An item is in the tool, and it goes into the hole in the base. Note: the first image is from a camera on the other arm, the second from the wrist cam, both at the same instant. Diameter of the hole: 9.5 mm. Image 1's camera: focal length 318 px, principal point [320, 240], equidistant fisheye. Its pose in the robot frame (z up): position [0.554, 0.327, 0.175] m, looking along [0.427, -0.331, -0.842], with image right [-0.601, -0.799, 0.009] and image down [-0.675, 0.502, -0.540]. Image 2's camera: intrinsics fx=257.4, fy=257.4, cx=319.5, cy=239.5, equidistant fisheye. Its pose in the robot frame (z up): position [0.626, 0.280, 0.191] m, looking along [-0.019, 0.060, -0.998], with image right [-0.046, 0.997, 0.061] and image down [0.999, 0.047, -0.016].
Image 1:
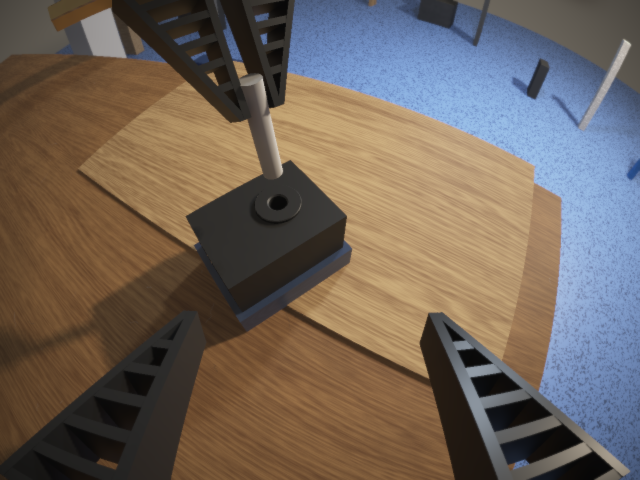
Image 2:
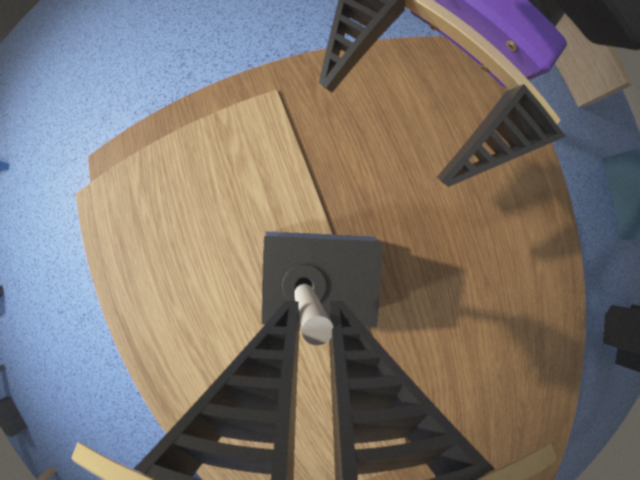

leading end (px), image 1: [272, 172]
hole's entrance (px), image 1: [277, 202]
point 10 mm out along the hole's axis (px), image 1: [275, 189]
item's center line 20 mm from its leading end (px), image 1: [264, 139]
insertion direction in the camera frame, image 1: [-0.01, 0.54, 0.84]
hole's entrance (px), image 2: [304, 286]
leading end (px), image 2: [304, 293]
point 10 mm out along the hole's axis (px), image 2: [304, 289]
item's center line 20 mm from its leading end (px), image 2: [308, 304]
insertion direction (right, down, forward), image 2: [-0.06, 0.02, 1.00]
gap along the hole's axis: 21.7 mm
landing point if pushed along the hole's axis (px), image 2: [304, 286]
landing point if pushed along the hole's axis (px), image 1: [277, 202]
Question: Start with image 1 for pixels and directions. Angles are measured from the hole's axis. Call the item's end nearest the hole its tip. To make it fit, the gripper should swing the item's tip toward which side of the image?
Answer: Left
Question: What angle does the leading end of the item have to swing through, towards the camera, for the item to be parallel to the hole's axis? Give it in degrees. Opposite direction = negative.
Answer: 1
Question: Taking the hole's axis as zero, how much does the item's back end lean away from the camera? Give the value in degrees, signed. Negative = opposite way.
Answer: -1
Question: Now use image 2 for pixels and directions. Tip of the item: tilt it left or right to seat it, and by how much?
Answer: Right by 4°
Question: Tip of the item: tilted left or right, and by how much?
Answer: Left by 4°
